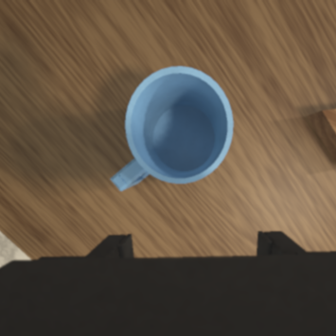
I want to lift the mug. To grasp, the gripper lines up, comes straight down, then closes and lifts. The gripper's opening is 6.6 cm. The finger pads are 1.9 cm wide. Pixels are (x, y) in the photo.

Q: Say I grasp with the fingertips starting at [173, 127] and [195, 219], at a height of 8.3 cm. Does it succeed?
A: Yes.
